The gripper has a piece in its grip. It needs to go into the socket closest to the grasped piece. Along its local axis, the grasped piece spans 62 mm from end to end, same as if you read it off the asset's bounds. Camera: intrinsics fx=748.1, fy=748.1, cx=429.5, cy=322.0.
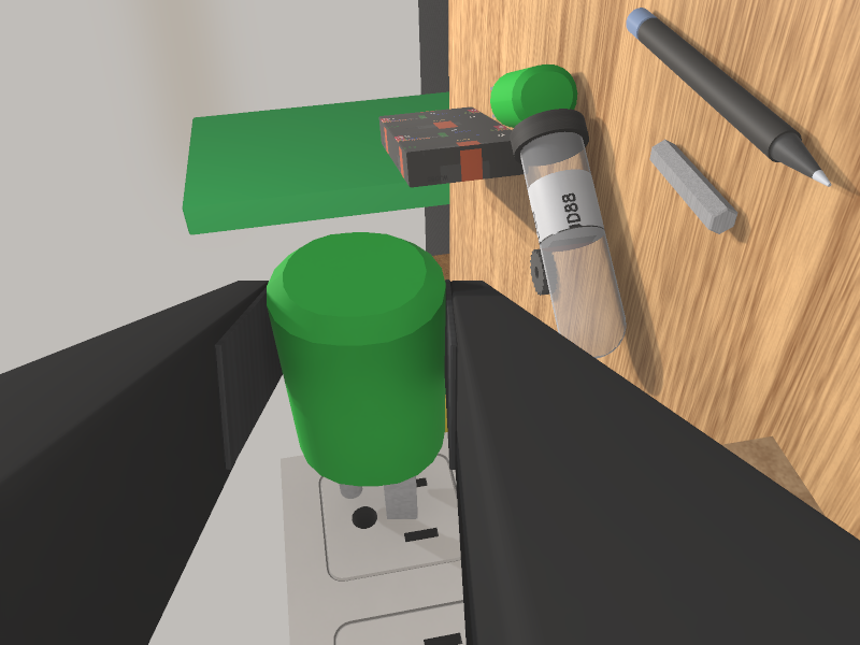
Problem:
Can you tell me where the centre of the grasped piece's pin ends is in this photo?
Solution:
[379, 490]
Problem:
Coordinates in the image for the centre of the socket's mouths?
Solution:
[392, 512]
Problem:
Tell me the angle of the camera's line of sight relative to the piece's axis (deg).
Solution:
31.8 deg
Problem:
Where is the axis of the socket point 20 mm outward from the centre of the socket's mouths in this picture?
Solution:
[387, 455]
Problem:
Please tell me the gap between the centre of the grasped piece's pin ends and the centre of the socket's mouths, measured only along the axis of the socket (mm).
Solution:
2.5 mm
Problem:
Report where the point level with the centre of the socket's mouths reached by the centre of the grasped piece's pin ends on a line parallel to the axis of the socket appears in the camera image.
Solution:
[379, 496]
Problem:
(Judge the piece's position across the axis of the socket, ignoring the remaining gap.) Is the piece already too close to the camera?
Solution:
No
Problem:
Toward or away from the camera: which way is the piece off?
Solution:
Away from the camera
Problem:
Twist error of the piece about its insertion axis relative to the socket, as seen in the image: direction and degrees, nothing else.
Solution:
clockwise 10.6°
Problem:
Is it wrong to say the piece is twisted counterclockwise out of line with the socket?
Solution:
Yes
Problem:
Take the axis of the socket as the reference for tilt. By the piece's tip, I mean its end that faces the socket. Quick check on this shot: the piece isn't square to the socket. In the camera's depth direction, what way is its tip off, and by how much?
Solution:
Away from the camera, 2.9°
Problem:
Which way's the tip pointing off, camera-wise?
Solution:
Away from the camera.
